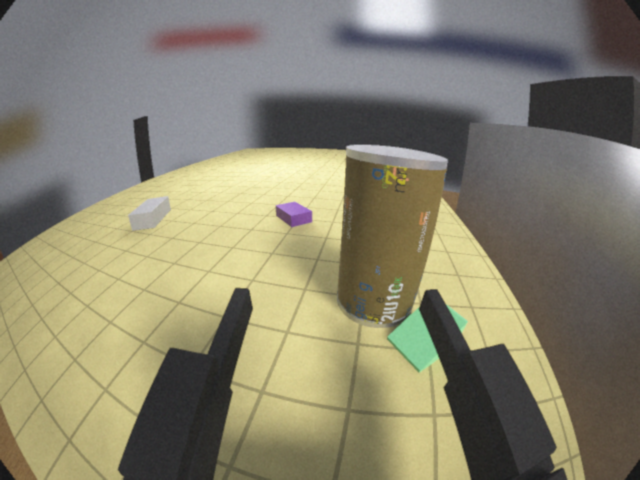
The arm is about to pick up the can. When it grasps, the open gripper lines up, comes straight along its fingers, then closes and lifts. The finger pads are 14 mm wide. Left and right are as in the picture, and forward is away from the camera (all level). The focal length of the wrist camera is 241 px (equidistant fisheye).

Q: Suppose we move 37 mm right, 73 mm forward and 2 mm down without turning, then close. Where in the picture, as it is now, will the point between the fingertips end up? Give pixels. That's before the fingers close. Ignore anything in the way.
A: (381, 235)

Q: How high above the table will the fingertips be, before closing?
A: 59 mm

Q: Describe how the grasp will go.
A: It's held firmly, and lifts cleanly.
